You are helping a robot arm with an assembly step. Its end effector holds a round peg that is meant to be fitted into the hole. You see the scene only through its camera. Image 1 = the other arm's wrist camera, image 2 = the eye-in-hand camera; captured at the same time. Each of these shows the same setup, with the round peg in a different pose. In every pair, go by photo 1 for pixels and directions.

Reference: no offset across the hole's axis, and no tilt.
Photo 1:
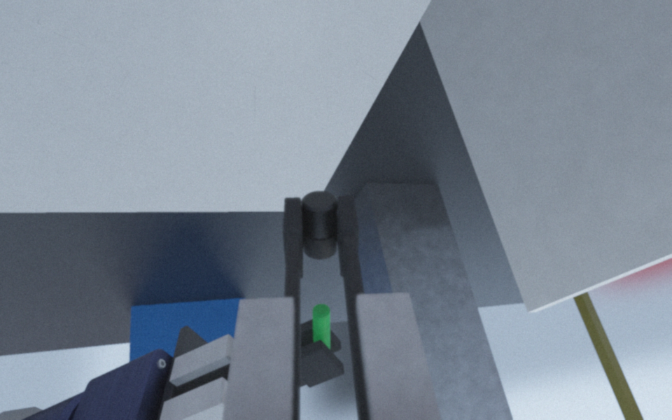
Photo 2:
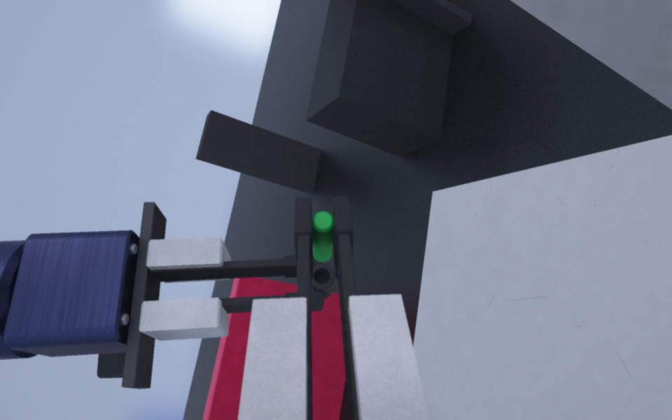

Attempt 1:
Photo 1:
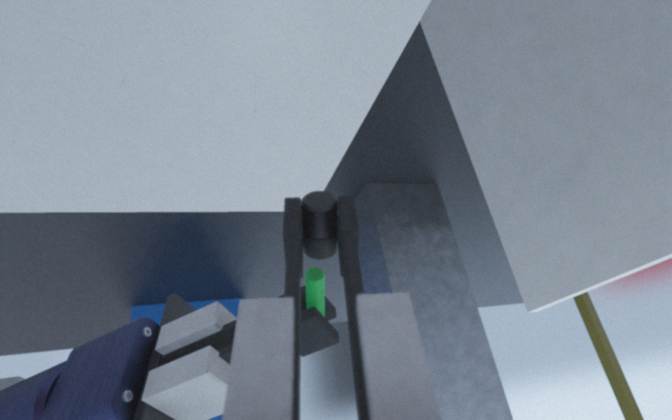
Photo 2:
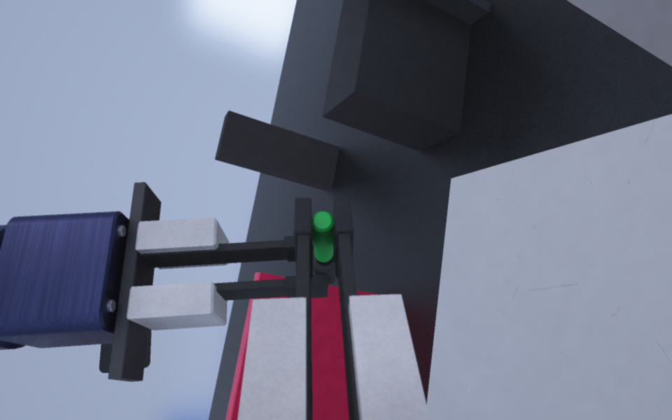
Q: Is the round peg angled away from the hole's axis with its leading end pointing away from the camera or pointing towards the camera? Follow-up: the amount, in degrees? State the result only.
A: 2 degrees towards
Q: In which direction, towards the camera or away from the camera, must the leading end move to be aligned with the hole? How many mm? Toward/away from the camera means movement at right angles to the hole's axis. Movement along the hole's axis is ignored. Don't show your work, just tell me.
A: 0.2 mm away
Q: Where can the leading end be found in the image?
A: [314, 272]

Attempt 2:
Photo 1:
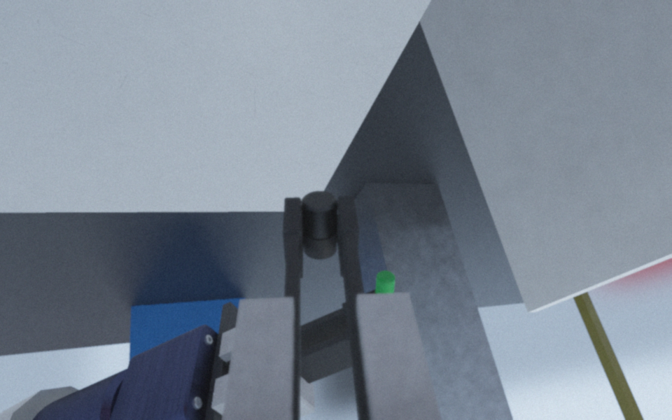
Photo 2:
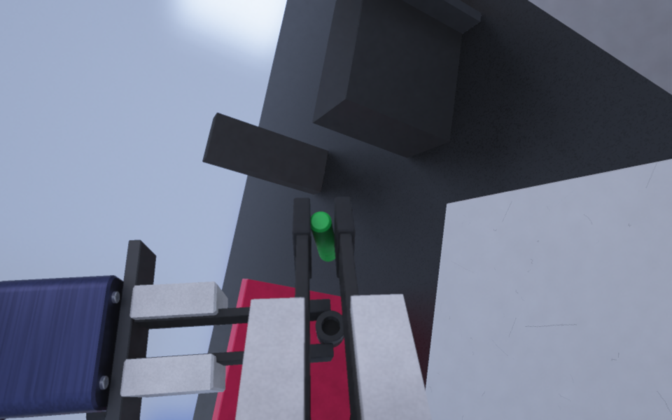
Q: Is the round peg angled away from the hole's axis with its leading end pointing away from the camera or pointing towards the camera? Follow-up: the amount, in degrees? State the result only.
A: 5 degrees away
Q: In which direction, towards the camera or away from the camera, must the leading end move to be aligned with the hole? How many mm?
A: 4.3 mm towards
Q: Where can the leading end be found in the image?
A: [386, 275]
